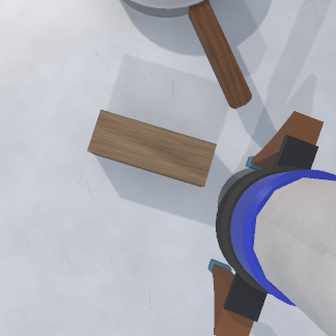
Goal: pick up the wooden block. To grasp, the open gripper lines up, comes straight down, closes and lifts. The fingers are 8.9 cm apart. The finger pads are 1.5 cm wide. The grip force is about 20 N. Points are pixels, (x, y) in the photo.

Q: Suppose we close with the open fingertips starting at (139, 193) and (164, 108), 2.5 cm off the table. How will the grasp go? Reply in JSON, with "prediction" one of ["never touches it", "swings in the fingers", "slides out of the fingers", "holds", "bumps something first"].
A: {"prediction": "holds"}
